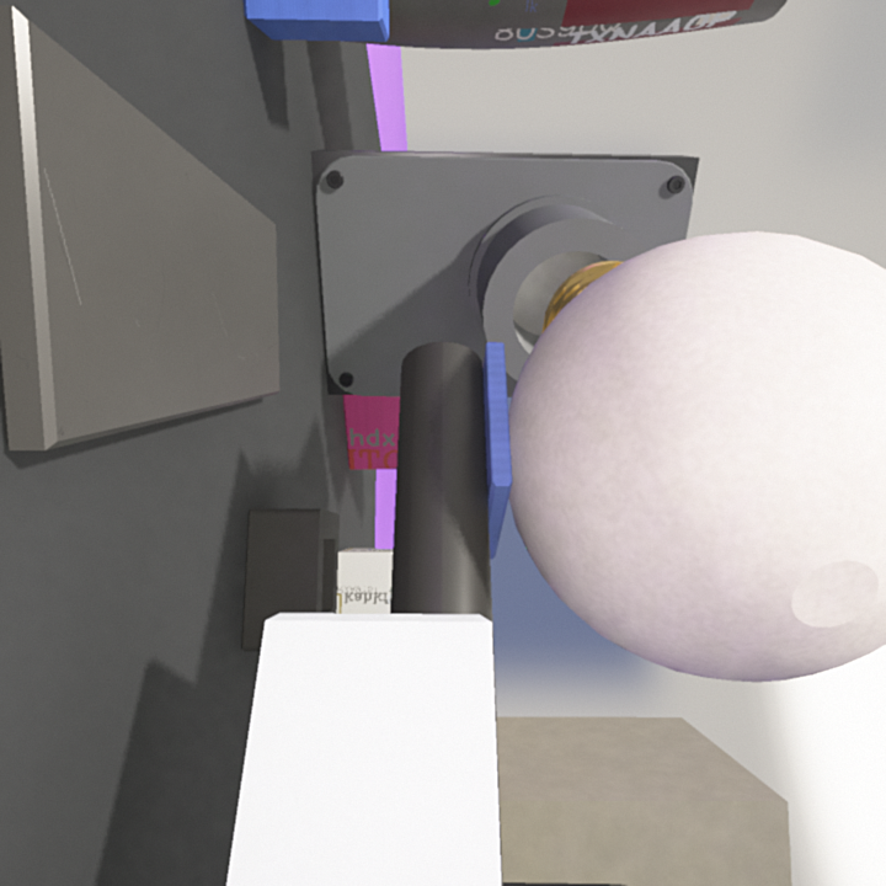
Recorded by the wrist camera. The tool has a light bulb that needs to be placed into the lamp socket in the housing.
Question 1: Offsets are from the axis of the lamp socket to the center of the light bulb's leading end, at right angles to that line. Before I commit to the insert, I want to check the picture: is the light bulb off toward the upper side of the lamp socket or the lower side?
It's off toward the upper side in the picture.
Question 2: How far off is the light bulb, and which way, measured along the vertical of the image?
3 mm toward the top
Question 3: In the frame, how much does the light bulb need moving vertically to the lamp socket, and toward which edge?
3 mm, toward the bottom edge
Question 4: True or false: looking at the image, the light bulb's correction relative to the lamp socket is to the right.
False
